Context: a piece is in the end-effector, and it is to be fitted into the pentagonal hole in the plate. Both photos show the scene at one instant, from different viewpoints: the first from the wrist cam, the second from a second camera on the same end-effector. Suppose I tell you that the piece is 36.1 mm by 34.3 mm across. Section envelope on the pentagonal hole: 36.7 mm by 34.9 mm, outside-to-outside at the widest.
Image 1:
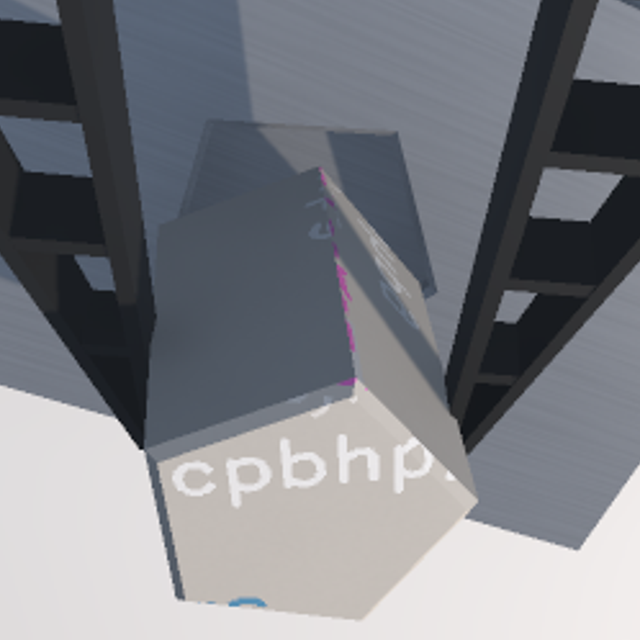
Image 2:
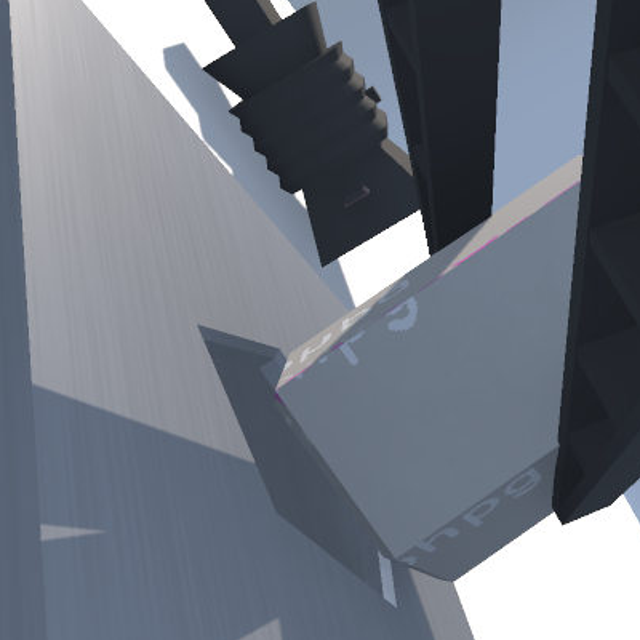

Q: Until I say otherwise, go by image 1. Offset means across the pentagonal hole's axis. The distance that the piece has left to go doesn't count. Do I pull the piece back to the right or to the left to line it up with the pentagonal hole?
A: right

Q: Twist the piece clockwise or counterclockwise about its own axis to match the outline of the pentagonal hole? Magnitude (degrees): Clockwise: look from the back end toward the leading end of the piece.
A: 22 degrees clockwise

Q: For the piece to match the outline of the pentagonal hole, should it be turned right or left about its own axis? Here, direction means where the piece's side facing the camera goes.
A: right
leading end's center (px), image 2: (355, 475)
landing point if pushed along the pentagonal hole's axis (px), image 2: (338, 485)
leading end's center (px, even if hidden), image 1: (283, 287)
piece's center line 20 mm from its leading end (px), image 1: (291, 372)
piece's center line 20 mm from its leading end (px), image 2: (488, 383)
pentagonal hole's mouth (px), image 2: (311, 458)
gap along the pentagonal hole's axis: 2.4 mm
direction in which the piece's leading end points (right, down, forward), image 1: [-0.14, -0.69, 0.71]

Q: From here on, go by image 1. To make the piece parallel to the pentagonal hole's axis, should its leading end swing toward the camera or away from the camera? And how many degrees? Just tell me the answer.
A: 1 degree away

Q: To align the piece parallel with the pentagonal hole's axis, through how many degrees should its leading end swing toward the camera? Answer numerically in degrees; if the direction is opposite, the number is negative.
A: -1
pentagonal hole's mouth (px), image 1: (300, 244)
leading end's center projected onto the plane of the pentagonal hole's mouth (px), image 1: (283, 278)
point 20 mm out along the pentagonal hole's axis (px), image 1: (295, 321)

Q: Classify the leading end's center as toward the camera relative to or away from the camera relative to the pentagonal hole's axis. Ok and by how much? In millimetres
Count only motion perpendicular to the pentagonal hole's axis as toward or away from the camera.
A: 5.5 mm away

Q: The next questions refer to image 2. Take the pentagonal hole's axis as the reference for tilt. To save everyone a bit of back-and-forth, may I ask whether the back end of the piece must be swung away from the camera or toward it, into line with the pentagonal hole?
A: Toward

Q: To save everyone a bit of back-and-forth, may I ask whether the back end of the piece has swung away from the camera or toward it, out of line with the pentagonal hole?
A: Away
